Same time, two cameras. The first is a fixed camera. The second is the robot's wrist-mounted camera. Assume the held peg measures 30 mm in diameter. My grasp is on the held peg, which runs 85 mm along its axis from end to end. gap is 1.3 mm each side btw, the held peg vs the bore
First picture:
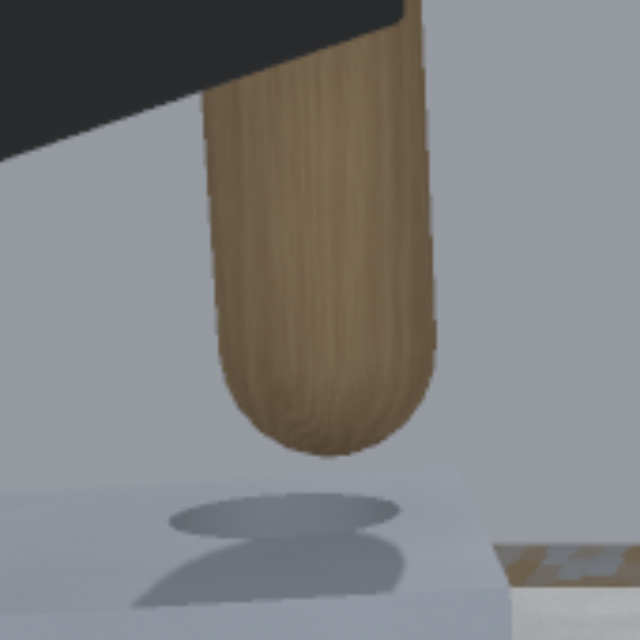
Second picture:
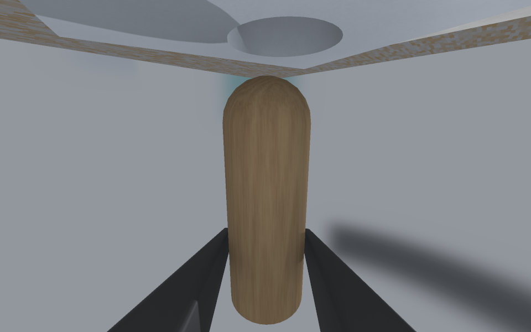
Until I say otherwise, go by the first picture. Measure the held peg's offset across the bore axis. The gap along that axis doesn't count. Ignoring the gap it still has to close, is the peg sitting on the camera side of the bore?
Yes

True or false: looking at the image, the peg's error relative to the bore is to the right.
True
